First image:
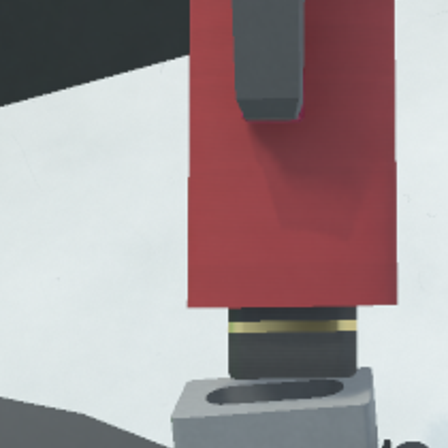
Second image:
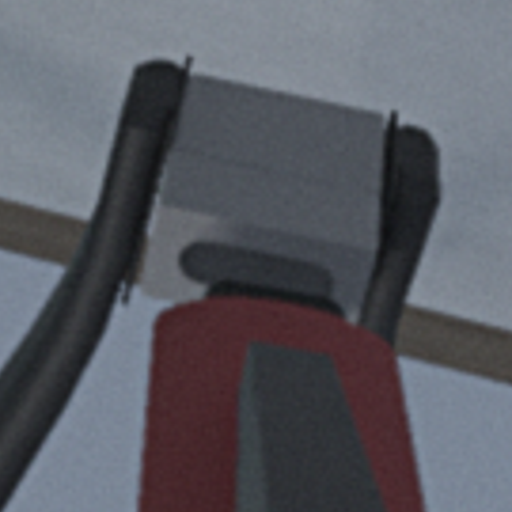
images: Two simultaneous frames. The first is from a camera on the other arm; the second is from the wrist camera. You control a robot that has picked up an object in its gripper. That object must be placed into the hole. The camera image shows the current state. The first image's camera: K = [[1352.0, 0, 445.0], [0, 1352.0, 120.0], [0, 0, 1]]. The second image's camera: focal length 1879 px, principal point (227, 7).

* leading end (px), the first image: (292, 377)
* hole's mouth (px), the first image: (274, 391)
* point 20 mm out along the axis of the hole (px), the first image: (258, 223)
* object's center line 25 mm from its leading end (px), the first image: (292, 158)
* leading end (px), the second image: (273, 308)
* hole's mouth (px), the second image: (256, 273)
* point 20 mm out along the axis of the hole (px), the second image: (234, 415)
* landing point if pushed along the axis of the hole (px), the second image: (276, 293)
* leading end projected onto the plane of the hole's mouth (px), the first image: (294, 396)

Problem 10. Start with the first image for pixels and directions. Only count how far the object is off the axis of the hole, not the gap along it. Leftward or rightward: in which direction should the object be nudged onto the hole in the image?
Leftward

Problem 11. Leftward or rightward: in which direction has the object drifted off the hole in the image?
Rightward

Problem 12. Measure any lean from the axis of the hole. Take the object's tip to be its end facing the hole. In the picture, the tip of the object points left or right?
left

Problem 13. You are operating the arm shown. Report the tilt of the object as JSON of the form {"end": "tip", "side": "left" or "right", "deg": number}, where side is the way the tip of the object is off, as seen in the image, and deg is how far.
{"end": "tip", "side": "left", "deg": 5}

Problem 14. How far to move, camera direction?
2.2 mm away from the camera.

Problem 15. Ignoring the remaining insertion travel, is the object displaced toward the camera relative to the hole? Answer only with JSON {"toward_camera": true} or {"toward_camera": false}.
{"toward_camera": true}

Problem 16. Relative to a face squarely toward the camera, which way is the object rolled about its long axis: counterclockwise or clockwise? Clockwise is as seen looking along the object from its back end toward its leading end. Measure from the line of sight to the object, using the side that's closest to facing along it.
clockwise

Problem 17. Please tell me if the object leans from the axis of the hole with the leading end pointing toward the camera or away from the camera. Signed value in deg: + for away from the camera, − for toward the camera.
-16

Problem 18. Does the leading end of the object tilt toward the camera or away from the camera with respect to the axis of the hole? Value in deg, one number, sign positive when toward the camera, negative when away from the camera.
16

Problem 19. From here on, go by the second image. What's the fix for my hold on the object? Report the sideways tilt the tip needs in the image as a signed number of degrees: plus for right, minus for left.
5°

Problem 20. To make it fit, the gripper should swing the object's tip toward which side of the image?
Right

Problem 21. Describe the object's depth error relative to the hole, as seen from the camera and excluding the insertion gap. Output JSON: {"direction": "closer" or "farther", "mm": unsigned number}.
{"direction": "farther", "mm": 2.1}
